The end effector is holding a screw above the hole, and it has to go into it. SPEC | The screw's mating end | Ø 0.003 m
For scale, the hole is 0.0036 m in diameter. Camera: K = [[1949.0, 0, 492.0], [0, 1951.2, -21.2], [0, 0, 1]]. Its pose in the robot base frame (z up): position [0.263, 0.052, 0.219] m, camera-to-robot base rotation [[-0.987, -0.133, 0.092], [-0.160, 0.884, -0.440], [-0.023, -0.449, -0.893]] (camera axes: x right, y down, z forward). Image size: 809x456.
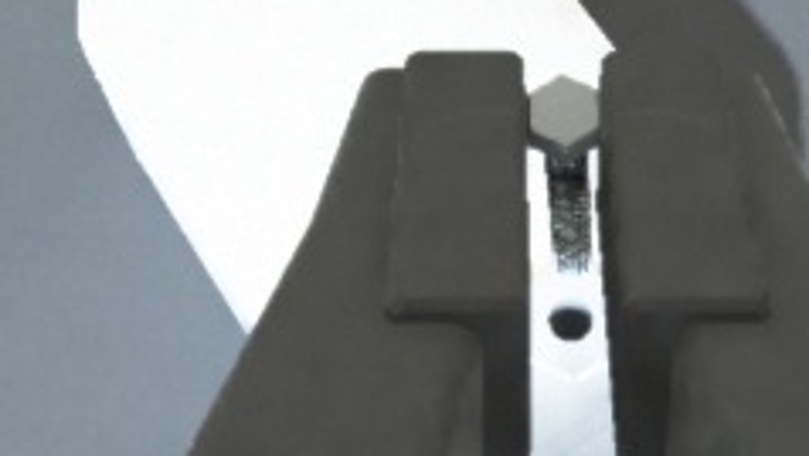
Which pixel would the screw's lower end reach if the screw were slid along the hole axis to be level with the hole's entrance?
(569, 320)
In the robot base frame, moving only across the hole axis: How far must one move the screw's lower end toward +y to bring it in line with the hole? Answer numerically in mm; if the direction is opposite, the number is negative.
0
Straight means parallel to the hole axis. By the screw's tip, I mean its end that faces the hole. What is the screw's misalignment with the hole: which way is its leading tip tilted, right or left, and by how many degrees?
Right, 2 degrees
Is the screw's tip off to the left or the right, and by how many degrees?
The right, 2°
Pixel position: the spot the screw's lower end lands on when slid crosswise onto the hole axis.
(573, 258)
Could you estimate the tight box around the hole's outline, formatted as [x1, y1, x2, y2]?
[547, 298, 593, 342]
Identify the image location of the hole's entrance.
(570, 320)
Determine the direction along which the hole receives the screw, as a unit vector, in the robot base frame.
[0.00, 0.00, -1.00]
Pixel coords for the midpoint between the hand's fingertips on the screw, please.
(560, 133)
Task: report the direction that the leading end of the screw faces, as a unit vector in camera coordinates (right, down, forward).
[0.06, 0.48, 0.88]
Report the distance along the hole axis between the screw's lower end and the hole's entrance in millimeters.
15 mm
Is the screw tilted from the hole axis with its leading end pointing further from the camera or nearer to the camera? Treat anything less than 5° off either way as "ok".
ok
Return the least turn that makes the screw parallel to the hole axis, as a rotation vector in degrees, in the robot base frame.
[-2, -2, 0]
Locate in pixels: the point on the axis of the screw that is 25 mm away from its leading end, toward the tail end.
(564, 112)
